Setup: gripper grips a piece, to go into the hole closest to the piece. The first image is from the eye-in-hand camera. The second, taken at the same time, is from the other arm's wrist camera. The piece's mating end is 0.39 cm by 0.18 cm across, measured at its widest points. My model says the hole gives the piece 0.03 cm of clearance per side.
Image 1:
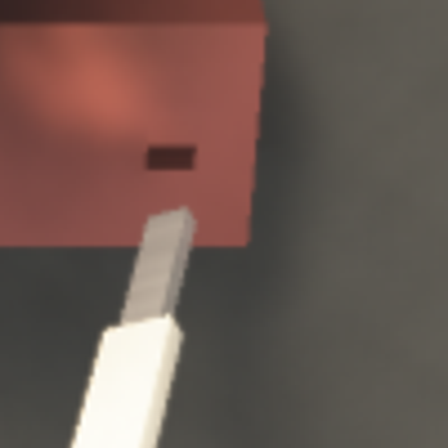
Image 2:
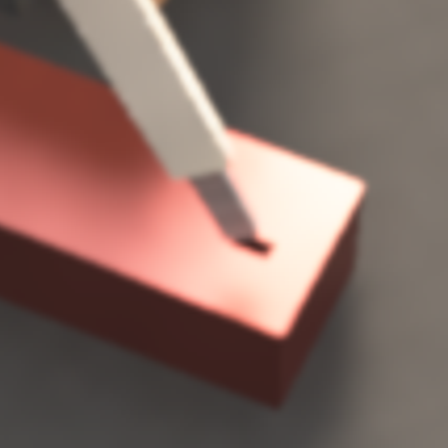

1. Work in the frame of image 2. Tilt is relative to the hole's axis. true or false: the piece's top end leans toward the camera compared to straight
true
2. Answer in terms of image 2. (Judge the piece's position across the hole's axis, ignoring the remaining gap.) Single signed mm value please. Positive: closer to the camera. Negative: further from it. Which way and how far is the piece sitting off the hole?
3
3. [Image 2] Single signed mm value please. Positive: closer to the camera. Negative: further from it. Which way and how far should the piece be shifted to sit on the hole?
-3
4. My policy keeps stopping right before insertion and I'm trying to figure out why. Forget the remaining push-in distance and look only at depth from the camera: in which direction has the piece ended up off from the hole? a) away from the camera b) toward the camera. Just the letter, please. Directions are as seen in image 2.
b
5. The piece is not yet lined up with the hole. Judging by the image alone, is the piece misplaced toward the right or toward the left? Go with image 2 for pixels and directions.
Toward the left
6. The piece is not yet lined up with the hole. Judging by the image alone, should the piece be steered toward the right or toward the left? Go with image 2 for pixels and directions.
Toward the right
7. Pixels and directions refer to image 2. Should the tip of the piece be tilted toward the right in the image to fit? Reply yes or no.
no
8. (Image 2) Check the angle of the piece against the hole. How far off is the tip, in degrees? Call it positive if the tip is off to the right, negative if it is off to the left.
+17°
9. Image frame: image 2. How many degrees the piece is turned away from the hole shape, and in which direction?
28° counterclockwise
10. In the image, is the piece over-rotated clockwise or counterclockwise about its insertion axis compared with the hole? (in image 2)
counterclockwise
